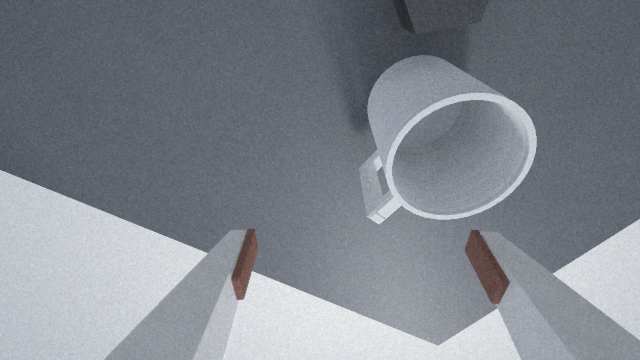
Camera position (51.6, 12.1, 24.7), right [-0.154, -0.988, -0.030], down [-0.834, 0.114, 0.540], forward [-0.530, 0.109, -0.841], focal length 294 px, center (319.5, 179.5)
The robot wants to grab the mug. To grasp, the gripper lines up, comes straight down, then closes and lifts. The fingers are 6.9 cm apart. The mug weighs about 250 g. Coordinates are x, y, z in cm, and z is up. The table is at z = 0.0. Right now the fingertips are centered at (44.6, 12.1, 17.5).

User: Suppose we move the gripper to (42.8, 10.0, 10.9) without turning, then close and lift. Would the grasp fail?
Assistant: Yes.

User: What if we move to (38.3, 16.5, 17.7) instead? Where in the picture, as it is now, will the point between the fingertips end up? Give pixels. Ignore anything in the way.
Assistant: (274, 351)

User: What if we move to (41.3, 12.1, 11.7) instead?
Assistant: (356, 208)

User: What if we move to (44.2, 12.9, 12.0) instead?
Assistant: (334, 167)

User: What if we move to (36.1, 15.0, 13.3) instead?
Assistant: (318, 295)
